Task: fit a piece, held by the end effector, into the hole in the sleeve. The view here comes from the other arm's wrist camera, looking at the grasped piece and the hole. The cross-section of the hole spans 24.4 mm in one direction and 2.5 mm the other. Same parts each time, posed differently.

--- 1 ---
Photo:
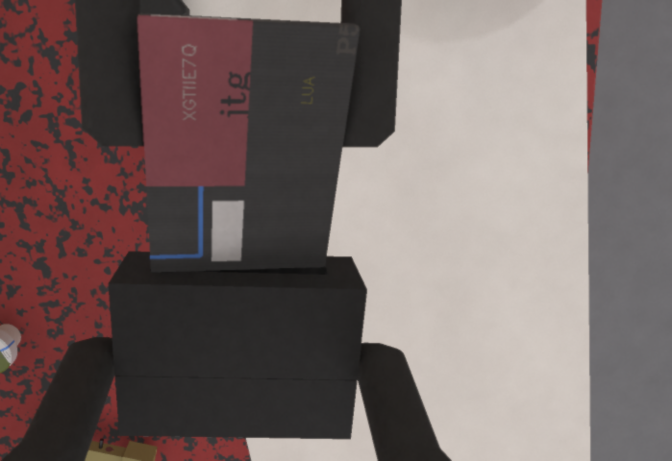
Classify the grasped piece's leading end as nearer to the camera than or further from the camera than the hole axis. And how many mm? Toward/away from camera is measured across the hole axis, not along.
0.1 mm further
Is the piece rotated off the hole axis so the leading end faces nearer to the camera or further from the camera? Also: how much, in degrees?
10° further
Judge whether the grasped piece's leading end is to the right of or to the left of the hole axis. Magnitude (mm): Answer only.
0.0 mm
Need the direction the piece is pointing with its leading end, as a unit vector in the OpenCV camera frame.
[-0.06, 0.87, 0.49]

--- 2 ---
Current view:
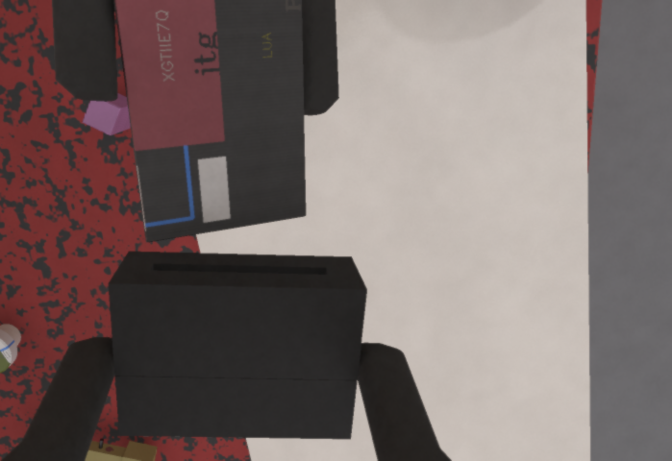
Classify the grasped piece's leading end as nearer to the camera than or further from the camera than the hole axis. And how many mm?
5.7 mm further
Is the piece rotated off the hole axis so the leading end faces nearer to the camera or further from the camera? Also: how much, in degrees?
0°
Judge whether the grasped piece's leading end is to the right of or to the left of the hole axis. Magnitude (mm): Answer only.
1.6 mm left
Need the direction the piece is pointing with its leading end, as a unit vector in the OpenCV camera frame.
[0.05, 0.94, 0.33]

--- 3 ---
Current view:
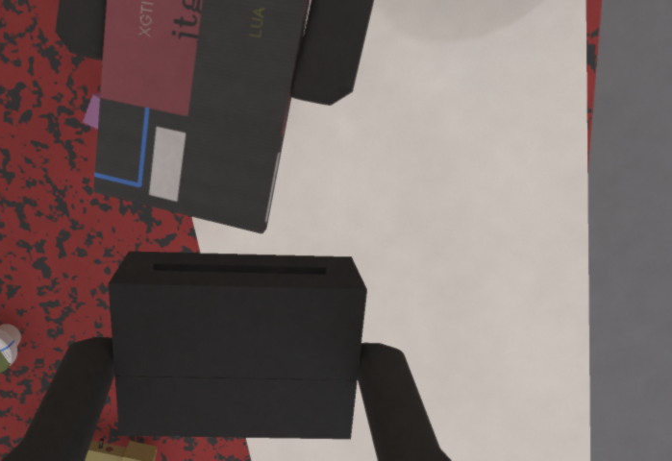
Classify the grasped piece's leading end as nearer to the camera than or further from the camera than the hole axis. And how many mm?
0.8 mm further
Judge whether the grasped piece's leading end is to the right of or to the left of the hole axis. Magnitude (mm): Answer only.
8.3 mm left
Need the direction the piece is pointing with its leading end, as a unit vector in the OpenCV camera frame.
[-0.17, 0.93, 0.32]

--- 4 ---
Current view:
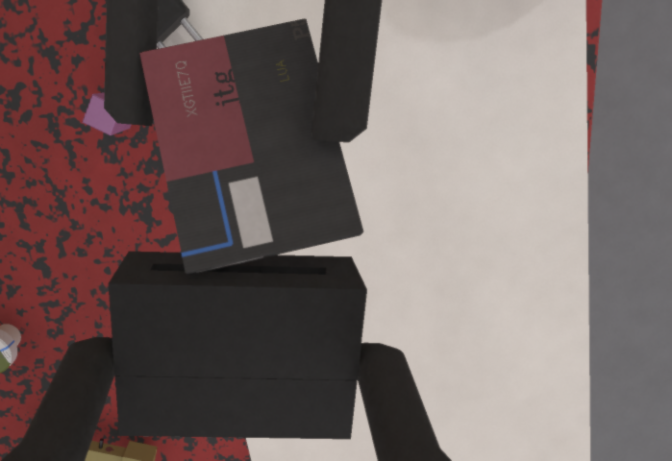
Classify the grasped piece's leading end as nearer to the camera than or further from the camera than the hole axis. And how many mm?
2.3 mm nearer
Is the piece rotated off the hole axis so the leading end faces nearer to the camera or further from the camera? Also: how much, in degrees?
29° nearer
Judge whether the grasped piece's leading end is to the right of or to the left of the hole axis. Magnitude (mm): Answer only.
4.8 mm right
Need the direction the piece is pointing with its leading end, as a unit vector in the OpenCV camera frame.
[0.23, 0.96, -0.17]

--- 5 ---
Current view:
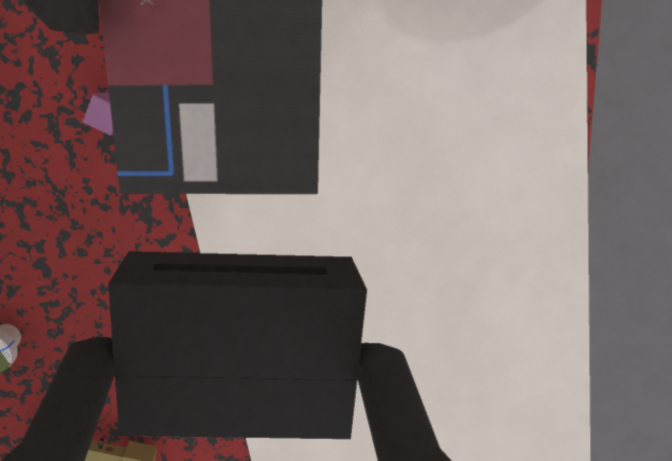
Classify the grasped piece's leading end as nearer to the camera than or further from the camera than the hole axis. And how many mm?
4.8 mm nearer
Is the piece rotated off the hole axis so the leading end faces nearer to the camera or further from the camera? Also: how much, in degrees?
0°
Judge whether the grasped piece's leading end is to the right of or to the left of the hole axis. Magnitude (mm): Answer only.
2.8 mm left
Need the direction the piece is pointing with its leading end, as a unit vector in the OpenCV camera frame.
[0.01, 0.95, 0.32]

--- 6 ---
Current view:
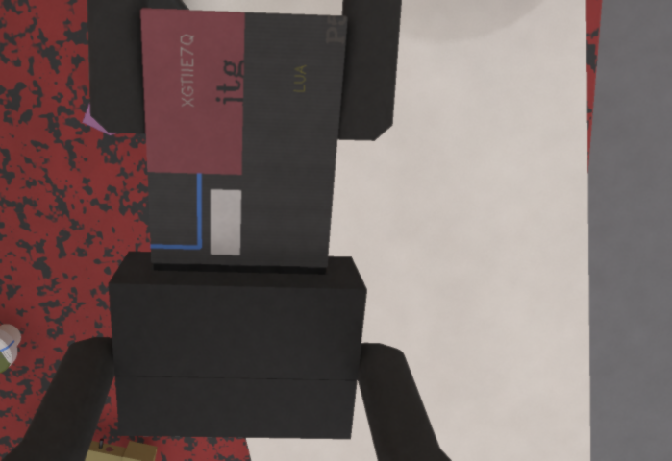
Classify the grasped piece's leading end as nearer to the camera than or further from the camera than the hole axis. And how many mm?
0.0 mm
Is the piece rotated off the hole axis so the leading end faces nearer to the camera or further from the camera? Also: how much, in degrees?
0°
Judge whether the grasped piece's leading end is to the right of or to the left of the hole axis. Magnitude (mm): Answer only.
0.0 mm
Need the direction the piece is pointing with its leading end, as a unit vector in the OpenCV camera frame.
[-0.03, 0.94, 0.33]

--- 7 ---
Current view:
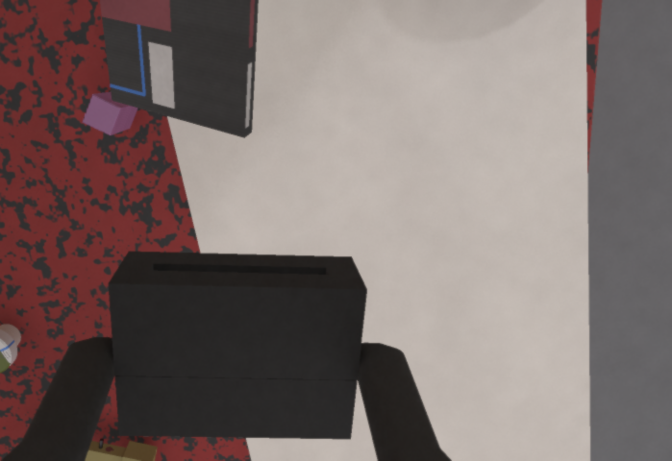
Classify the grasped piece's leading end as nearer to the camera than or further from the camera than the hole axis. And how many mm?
14.8 mm further
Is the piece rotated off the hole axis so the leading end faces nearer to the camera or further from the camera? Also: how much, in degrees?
17° further
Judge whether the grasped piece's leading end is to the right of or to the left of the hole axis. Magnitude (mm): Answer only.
8.7 mm left
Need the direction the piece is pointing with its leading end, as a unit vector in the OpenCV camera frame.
[-0.06, 0.81, 0.59]

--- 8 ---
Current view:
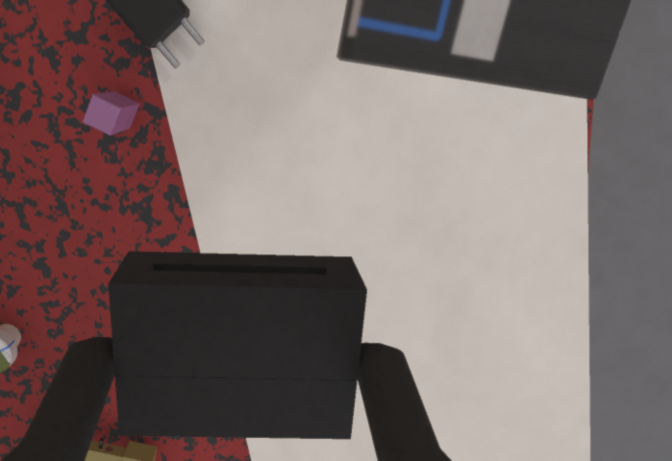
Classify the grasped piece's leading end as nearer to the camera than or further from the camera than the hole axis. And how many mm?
21.0 mm nearer
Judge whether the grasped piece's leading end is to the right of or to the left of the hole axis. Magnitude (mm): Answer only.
22.1 mm right
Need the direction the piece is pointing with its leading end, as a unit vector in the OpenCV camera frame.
[-0.15, 0.93, 0.33]
